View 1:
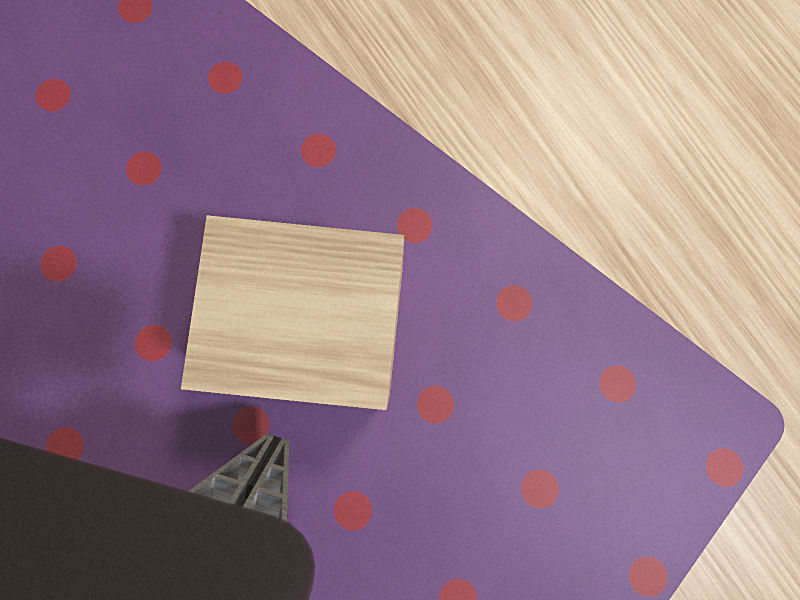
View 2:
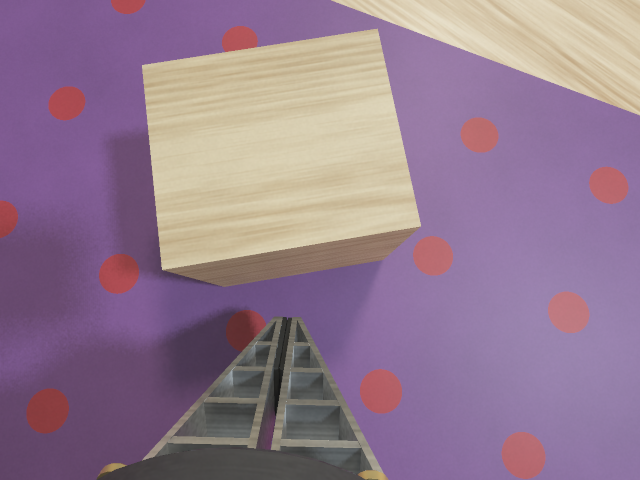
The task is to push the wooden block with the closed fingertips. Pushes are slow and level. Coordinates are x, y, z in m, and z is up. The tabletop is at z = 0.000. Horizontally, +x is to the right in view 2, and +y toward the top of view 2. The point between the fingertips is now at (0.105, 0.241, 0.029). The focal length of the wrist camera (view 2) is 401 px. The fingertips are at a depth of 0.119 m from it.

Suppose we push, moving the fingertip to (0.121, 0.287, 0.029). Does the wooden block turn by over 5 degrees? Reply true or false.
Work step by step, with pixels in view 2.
The push goes from (287, 338) to (341, 187).
In view 2, it goes mostly up.
The center of mass is at (286, 182).
The push's line passes right of the center of mass.
Pushing up, right of the center of mass, turns it counterclockwise.
Answer: true

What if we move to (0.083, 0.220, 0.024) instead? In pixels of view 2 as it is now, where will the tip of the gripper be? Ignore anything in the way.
(212, 409)

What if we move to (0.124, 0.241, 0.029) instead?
(353, 338)

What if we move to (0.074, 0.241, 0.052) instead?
(149, 344)
